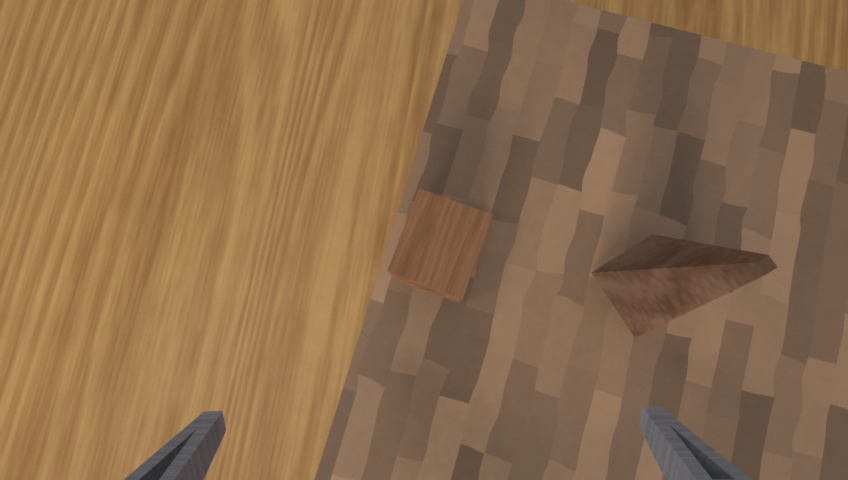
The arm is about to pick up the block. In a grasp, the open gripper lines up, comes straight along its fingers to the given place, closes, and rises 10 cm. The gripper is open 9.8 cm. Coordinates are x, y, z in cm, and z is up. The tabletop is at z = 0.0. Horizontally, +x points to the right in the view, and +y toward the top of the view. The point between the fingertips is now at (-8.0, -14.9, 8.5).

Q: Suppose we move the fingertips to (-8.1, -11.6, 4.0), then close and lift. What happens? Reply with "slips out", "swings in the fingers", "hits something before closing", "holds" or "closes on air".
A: closes on air

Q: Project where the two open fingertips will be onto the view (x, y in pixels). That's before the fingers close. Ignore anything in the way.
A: (282, 294) and (572, 290)

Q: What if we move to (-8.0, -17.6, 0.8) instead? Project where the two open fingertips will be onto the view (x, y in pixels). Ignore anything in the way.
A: (303, 456) and (559, 453)

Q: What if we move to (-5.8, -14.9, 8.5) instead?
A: (316, 421) and (735, 417)

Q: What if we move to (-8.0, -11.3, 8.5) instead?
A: (234, 270) and (630, 265)
